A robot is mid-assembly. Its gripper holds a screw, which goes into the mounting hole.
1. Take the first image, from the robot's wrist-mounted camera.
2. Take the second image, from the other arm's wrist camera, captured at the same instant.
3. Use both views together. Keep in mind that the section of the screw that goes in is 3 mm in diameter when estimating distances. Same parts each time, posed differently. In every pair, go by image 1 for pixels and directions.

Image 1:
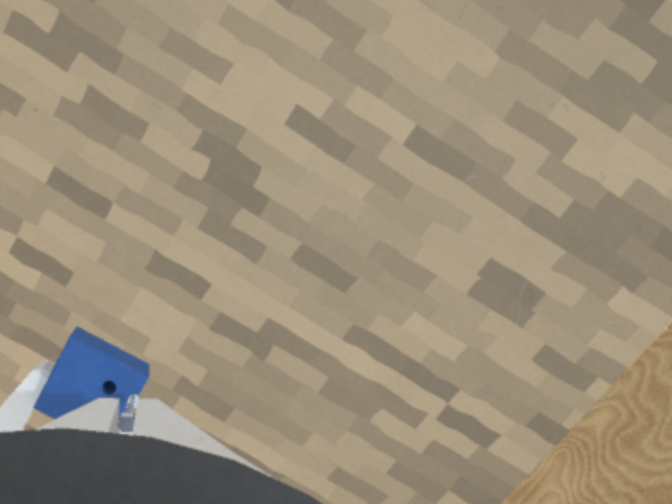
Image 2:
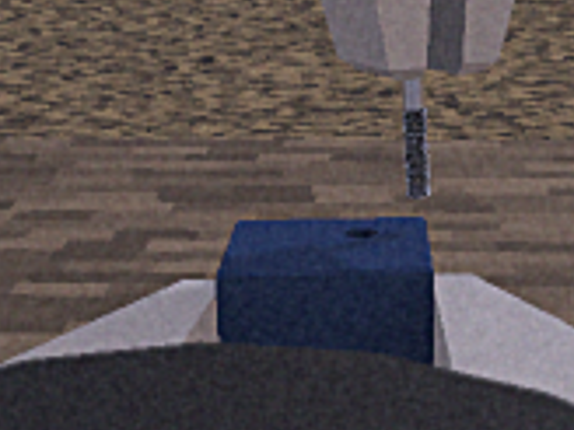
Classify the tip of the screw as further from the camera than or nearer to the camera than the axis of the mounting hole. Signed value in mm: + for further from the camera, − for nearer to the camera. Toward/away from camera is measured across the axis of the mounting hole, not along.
0.6
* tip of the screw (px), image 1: (134, 399)
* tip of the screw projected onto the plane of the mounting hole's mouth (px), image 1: (134, 395)

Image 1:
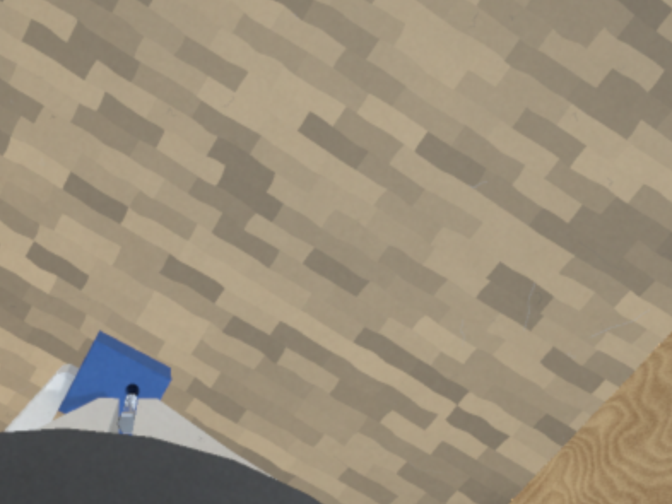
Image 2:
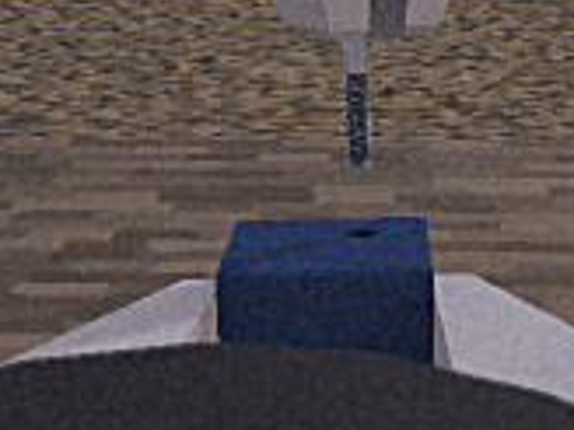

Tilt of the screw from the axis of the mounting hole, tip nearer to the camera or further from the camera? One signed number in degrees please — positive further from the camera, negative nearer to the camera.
0

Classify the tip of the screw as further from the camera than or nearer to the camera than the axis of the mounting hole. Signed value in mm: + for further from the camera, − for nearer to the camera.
0.0
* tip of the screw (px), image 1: (131, 399)
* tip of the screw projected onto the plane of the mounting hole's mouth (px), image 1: (132, 390)
